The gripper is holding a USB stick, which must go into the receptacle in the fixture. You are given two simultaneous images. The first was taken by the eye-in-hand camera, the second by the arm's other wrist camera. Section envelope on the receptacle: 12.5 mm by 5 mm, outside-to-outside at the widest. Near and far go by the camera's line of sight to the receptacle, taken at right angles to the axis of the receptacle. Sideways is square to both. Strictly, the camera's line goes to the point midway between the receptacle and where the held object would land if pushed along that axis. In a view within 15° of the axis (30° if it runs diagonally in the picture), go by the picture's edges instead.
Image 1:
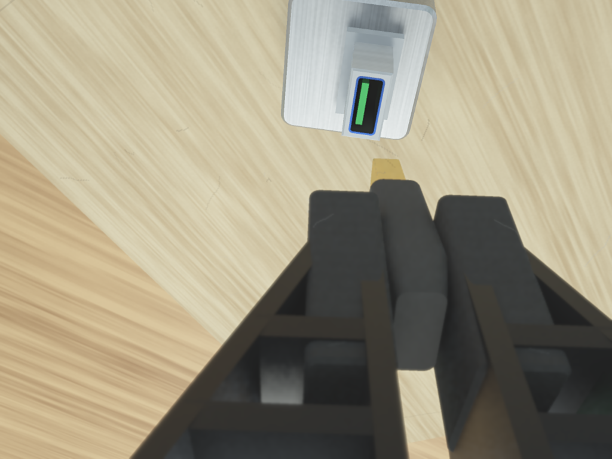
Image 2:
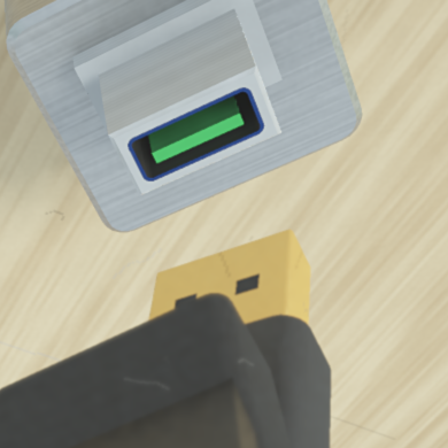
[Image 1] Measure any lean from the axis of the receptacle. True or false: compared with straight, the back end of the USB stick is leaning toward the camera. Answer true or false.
true
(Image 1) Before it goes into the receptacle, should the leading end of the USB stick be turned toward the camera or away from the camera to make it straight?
toward
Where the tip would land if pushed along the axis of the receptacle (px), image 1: [383, 111]
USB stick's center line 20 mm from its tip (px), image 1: [397, 250]
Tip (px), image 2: [232, 269]
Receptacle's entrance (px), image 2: [195, 135]
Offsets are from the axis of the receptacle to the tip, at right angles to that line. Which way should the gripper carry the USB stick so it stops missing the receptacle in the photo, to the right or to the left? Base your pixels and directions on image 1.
It should carry it to the left.
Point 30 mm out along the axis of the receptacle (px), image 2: [246, 325]
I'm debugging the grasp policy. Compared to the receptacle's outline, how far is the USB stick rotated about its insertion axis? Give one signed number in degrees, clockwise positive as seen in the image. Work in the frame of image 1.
-4°
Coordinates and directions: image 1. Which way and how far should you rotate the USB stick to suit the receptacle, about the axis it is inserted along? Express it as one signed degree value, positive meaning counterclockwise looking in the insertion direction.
-4°
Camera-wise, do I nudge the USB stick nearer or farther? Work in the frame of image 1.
nearer
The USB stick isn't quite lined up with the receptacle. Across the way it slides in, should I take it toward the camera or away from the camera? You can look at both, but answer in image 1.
toward
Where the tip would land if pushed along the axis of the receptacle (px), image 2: [187, 104]
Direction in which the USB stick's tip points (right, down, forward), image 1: [0.01, -0.49, 0.87]
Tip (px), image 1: [382, 190]
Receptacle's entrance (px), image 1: [366, 106]
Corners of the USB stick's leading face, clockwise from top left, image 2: [155, 271], [291, 226], [312, 267], [178, 309]
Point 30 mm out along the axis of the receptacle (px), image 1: [360, 195]
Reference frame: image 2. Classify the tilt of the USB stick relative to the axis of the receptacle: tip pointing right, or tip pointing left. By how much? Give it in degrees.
13° right
